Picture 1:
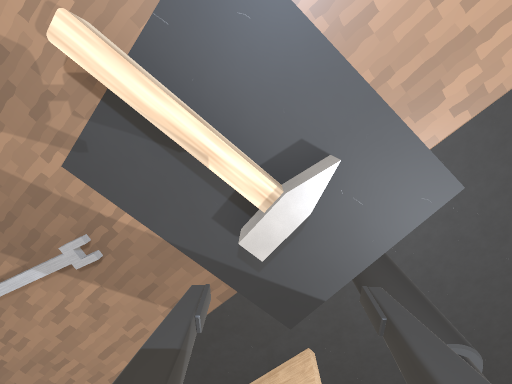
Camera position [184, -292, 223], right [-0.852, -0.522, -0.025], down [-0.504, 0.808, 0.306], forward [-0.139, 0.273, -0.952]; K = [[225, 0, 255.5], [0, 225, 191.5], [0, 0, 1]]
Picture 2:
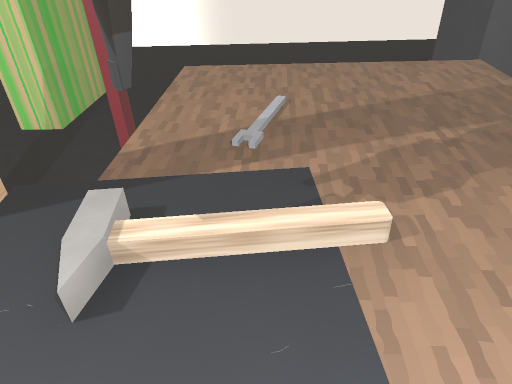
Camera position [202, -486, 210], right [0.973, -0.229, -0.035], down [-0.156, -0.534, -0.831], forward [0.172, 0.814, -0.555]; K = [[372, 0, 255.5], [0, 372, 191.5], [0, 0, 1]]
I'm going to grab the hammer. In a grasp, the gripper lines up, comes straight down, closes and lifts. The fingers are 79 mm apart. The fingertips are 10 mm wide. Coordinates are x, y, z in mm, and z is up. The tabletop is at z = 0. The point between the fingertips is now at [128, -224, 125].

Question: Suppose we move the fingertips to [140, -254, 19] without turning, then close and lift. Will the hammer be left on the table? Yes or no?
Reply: Yes

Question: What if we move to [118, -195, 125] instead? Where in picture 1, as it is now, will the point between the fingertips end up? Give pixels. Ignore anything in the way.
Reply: [269, 335]

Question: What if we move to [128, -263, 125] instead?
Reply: [329, 237]

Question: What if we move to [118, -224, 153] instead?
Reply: [311, 351]

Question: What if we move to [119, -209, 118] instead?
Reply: [281, 308]

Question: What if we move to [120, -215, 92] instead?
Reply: [281, 271]

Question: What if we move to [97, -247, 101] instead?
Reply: [342, 260]

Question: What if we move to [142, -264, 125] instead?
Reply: [306, 220]

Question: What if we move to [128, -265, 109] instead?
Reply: [323, 220]
